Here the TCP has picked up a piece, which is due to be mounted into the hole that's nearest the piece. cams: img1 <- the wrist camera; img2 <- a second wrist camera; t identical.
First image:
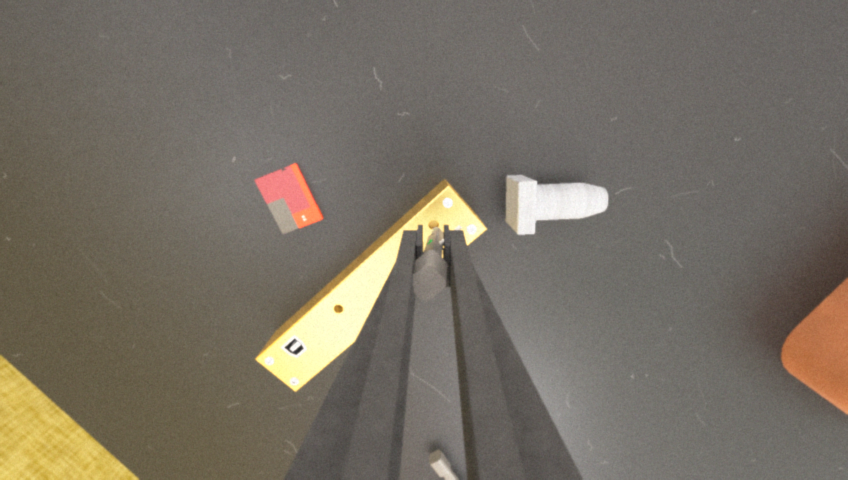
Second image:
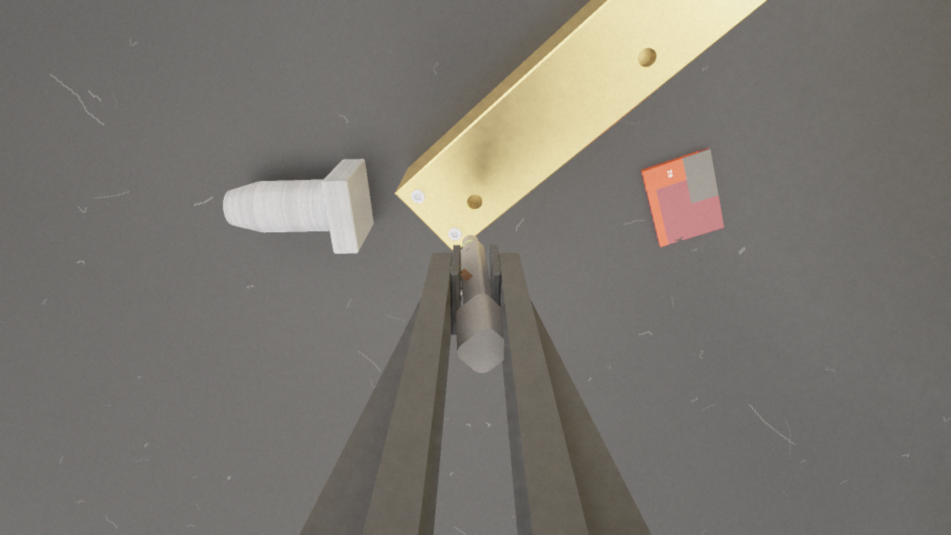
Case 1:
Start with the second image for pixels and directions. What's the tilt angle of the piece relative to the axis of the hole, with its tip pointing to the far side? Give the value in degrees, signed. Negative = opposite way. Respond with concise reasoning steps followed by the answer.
Tip at (470, 241)
50 mm back along its center line: (483, 345)
If it were straight, that would be at (459, 347)
The difference has a component of 3.3 px to the near side
At about 4.12 px/mm, that's 3.3 / 4.12 = 0.8 mm
Its rear end leans asin(0.8 / 50) = 1° that way, so its tip points to the far side
Answer: +1

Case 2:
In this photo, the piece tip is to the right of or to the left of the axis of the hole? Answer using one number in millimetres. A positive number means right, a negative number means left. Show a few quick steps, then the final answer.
Tip at (470, 241), hole at (474, 202)
Gap along the axis ≈ 24.0 mm
Pushed straight in, it lands at (473, 211)
Its miss has a component of 0.2 px left
Scale that way ≈ 3.09 px/mm
Offset = 0.2 / 3.09 = 0.1 mm
Answer: -0.1

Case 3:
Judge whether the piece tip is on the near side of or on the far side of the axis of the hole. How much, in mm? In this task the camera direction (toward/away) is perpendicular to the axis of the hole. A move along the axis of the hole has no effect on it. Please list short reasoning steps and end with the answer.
The second image: tip at (470, 241), hole at (474, 202)
The first image: tip at (436, 232), hole at (433, 225)
Let g be the gap along the axis, d the offset away from the second image's camera, and s the offset to the right in the second image
s ≈ -0.1 mm
In the second image it looks 11.2 mm out along the axis: 0.35 g + 0.94 d = 11.2
In the first image it looks 3.1 mm out along the axis: 0.25 g - 0.94 d - 0.24 s = 3.1
Solving: g = 23.8 mm, d = 3.1 mm
Answer: 3.1 mm to the far side
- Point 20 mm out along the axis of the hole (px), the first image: (435, 236)
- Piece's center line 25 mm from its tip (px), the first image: (432, 251)
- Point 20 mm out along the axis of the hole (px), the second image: (472, 226)
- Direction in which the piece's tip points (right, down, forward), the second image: [-0.06, -0.45, 0.89]
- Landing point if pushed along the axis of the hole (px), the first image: (434, 219)
